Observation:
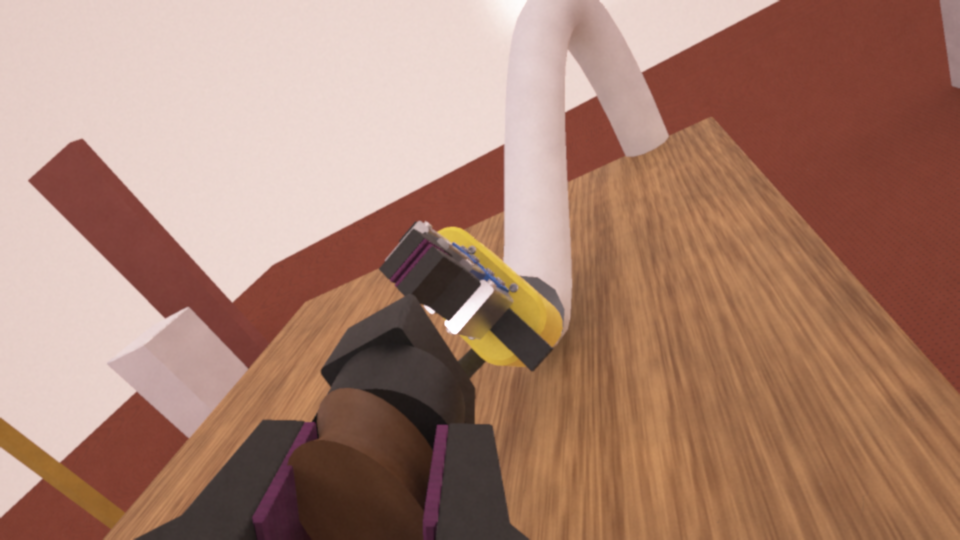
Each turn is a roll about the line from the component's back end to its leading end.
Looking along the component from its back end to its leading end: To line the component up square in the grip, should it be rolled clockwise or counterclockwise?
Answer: clockwise
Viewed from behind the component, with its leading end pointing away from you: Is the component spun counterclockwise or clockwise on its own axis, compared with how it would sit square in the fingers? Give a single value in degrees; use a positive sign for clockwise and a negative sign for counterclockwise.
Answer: -31
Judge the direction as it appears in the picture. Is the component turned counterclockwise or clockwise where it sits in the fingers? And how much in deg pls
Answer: 31° counterclockwise
